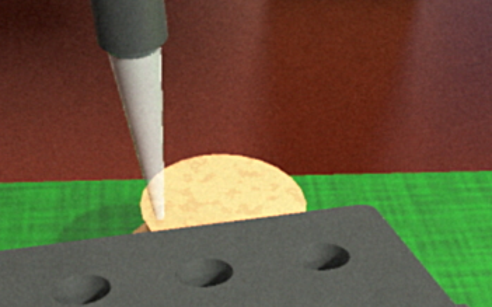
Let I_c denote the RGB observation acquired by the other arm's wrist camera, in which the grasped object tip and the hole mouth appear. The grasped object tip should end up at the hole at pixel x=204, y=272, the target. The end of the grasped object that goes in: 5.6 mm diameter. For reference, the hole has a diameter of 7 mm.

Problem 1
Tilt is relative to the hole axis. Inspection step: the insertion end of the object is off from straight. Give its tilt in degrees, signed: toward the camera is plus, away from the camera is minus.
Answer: -10.4°
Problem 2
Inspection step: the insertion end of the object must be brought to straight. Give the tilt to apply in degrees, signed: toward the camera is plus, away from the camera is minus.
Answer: 10.4°
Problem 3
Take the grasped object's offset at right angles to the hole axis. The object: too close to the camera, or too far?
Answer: Too far
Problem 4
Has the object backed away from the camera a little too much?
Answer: Yes
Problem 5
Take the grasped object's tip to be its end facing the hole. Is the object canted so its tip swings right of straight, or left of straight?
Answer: Right
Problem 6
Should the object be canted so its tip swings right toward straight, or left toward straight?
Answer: Left
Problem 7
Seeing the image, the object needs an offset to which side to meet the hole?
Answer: The right
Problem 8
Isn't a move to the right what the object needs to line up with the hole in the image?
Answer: Yes
